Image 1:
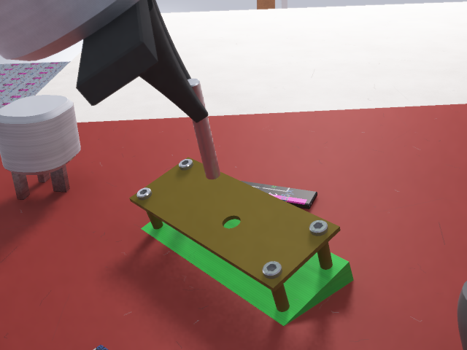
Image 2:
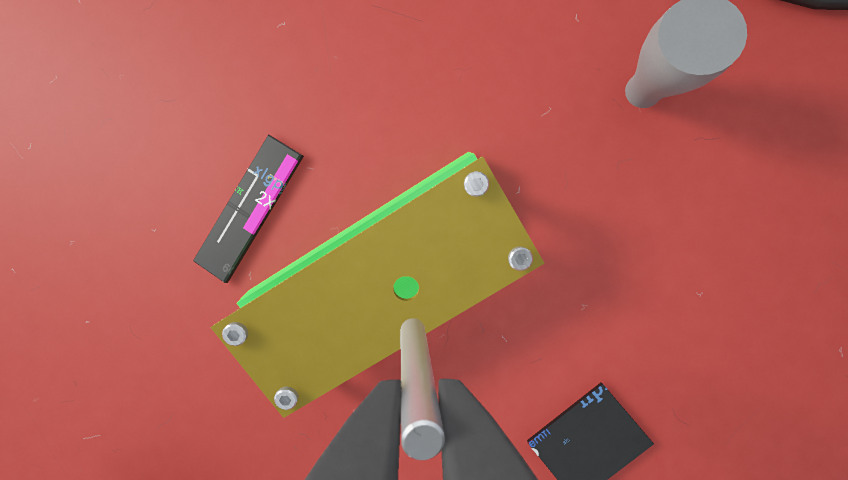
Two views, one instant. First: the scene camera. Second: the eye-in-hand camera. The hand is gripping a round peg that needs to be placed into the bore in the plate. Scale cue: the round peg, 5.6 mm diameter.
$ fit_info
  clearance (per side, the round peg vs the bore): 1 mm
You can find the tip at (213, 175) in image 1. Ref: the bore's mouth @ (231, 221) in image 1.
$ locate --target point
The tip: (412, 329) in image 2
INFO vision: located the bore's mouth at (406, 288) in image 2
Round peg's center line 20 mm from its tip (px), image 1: (202, 131)
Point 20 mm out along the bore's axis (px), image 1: (218, 183)
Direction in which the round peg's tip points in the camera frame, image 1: [0.16, 0.78, 0.60]
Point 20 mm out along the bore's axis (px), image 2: (403, 315)
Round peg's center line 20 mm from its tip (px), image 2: (416, 369)
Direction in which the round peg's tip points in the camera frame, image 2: [-0.08, -0.12, 0.99]
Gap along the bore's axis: 25.8 mm
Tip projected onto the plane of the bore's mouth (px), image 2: (413, 291)
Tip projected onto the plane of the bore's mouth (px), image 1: (230, 226)

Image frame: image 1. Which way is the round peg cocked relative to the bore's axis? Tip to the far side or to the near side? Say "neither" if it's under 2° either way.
Far side

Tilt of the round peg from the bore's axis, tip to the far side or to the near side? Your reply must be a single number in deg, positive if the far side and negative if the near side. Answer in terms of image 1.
+3

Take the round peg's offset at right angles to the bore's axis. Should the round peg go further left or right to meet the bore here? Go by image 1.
right

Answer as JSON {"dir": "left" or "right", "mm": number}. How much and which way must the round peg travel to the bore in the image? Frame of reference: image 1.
{"dir": "right", "mm": 1.0}

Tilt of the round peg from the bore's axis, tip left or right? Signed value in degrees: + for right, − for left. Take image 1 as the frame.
-4

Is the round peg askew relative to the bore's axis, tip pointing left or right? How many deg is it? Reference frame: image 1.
Left, 4°

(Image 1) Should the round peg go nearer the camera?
No

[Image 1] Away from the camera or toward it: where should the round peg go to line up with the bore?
Away from it

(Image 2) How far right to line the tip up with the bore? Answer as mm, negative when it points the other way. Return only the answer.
-2.3
